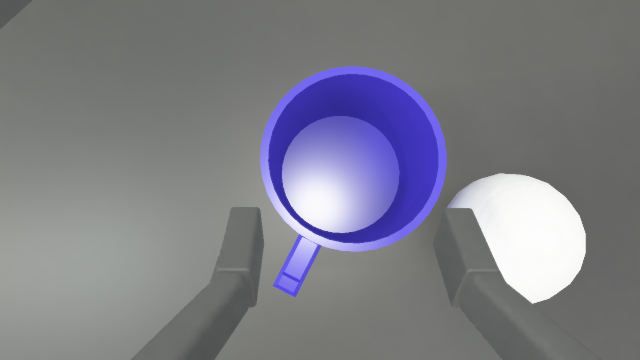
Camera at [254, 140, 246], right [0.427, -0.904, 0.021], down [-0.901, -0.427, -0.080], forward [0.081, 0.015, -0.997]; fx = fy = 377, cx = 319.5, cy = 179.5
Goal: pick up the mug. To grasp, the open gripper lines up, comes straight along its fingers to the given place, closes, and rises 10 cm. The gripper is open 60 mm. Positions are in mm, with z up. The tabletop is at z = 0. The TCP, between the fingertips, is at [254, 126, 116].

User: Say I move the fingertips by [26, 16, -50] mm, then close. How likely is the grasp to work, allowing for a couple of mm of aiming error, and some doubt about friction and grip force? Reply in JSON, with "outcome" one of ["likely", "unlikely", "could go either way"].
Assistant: {"outcome": "unlikely"}

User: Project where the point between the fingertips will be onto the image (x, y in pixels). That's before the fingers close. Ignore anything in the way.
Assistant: [333, 159]

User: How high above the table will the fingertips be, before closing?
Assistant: 67 mm

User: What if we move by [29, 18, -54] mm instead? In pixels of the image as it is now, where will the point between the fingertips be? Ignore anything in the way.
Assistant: [330, 152]

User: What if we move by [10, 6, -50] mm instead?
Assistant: [337, 197]
